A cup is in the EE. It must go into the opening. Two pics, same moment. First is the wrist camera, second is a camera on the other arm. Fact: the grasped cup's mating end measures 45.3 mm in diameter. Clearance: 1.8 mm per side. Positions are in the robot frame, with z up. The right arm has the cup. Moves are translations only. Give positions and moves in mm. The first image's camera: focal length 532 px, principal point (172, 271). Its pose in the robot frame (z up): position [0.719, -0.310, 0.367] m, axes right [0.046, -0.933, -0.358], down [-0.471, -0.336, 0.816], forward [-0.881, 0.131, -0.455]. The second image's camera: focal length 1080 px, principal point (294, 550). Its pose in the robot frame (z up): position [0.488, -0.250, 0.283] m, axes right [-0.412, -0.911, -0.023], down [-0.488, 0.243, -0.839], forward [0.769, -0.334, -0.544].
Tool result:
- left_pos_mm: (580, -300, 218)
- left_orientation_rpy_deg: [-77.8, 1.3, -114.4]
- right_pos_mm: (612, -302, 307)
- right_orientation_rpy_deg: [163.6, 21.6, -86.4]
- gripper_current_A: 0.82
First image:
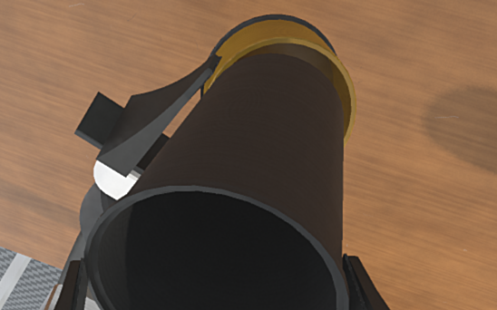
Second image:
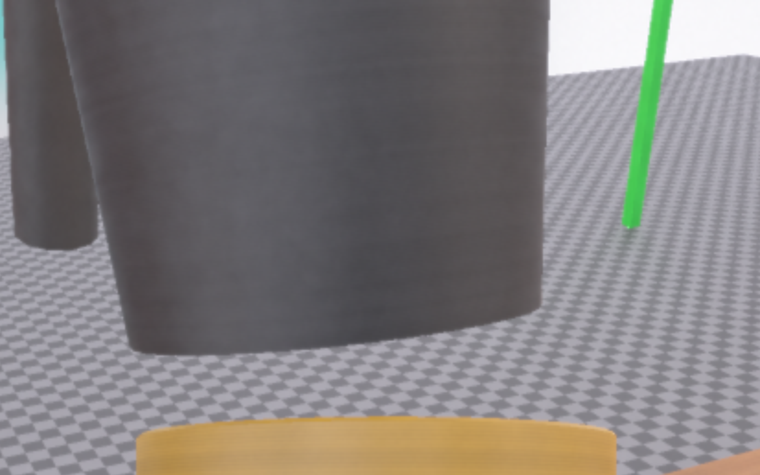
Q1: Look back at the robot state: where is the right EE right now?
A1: (612, -302, 307)
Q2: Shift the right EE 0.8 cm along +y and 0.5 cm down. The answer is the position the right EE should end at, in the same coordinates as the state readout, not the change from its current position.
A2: (612, -294, 302)
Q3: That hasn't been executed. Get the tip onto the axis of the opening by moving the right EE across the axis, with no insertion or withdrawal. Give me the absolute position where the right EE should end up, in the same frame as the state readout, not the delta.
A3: (610, -306, 307)
